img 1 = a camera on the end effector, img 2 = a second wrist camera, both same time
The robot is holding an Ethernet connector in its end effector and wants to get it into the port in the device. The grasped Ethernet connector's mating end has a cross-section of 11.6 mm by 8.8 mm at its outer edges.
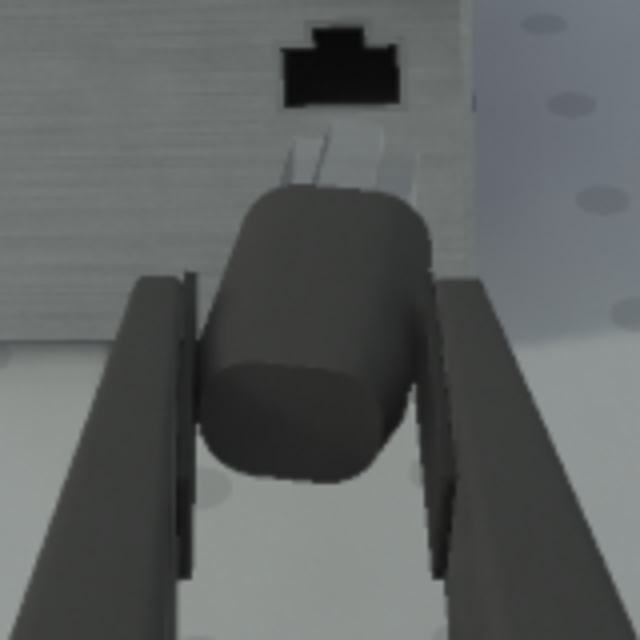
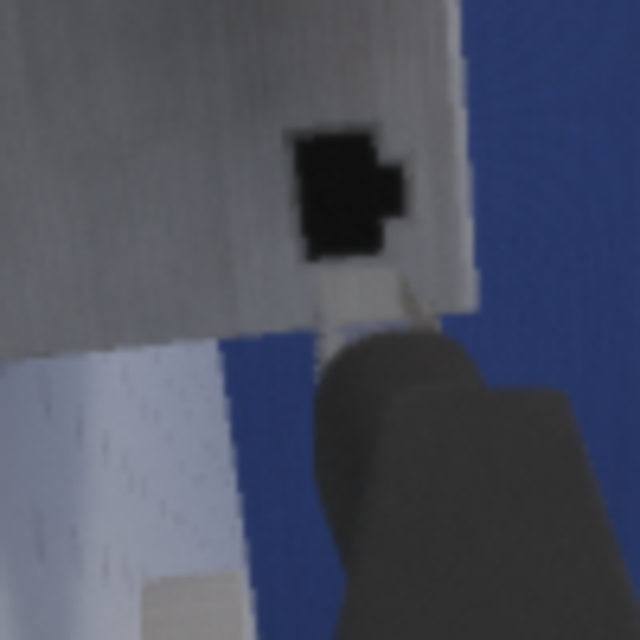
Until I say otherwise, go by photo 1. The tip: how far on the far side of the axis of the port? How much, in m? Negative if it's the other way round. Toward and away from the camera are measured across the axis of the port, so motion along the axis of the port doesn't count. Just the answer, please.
-0.0002
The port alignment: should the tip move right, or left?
left
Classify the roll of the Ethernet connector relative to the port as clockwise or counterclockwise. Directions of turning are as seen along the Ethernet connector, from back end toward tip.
clockwise
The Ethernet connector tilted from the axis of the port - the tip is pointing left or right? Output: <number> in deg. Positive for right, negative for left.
+5
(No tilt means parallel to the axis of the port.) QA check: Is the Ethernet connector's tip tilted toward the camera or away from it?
The tip is tilted 6° away from the camera.
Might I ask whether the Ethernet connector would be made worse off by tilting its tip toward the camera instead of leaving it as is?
No
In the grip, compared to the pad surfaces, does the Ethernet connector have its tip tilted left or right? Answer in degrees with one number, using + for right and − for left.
+9
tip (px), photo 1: (355,174)
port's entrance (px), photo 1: (341,76)
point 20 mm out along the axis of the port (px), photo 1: (333,177)
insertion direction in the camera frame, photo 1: [0.08, -0.49, 0.87]
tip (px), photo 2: (359,337)
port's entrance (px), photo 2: (339,196)
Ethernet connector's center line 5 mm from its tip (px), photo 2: (370,366)
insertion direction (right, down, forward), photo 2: [-0.09, -0.50, 0.86]
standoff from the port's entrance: 0.0197 m
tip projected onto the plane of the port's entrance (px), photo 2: (341,217)
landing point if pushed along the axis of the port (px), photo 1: (361,75)
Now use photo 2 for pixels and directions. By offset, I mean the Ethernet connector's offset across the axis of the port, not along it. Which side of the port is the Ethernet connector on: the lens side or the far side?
the far side
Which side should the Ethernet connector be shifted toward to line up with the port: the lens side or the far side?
the lens side
